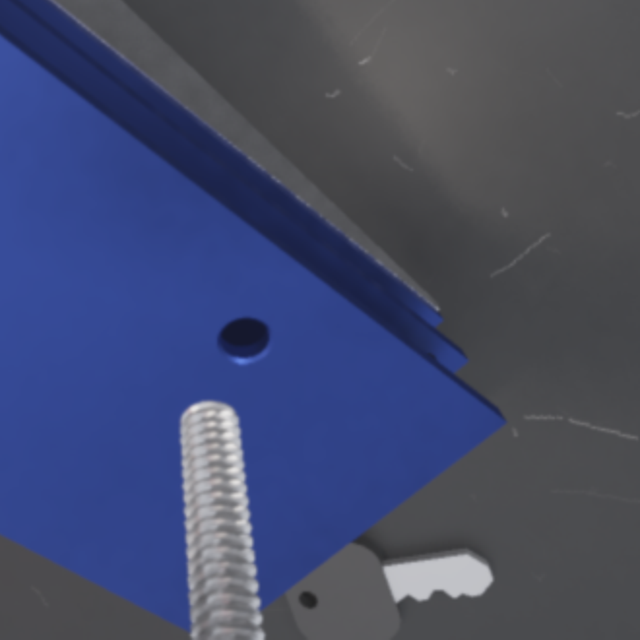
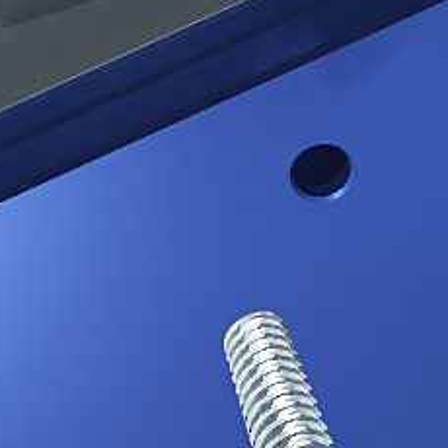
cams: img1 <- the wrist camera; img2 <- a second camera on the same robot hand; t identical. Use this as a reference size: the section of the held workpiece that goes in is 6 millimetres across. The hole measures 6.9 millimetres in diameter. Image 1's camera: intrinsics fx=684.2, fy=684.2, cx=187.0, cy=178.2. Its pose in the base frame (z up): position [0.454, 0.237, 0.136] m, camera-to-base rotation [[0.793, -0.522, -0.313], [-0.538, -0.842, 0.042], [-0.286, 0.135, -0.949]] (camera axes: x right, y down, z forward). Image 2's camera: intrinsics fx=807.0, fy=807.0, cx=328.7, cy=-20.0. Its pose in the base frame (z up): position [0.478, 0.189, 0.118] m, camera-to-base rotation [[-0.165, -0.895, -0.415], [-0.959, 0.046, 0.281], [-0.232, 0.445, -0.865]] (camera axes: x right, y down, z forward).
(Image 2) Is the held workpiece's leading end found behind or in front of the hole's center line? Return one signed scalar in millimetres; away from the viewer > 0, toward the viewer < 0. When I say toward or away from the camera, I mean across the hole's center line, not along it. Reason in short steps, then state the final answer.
Image 2: tip at [254, 334], hole at [322, 173]
Image 1: tip at [208, 417], hole at [245, 340]
Let g be the gap along the axis, d the offset away from image 2's camera, and s the offset to the right in image 2
s ≈ -9.7 mm
In image 2 it looks 12.0 mm out along the axis: 0.53 g + 0.84 d + 0.08 s = 12.0
In image 1 it looks -5.0 mm across the axis (right is positive): -0.91 d + 0.42 s = -5.0
Solving: g = 22.5 mm, d = 1.0 mm
=> 1.0

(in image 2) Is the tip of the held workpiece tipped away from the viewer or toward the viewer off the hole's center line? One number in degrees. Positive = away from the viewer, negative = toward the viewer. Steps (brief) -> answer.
Tip at [254, 334]
10 mm back along its center line: [285, 427]
If it were straight, that would be at [262, 425]
The difference has a component of 9.2 px away from the viewer
At about 9.74 px/mm, that's 9.2 / 9.74 = 0.9 mm
Its rear end leans asin(0.9 / 10) = 5° that way, so its tip points toward the viewer
=> -5

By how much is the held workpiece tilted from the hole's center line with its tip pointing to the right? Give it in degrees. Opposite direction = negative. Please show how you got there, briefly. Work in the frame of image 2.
Tip at [254, 334]
10 mm back along its center line: [285, 427]
If it were straight, that would be at [262, 425]
The difference has a component of 21.9 px to the right
At about 12.75 px/mm, that's 21.9 / 12.75 = 1.7 mm
Its rear end leans asin(1.7 / 10) = 10° that way, so its tip points to the left
=> -10
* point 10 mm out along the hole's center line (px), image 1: [253, 390]
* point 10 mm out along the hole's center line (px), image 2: [336, 223]
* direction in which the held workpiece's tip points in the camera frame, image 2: [-0.33, -0.35, 0.87]
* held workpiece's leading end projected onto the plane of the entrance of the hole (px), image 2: [241, 197]
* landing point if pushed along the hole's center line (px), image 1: [199, 296]

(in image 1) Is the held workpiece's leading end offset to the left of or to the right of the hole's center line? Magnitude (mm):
left, 5.4 mm
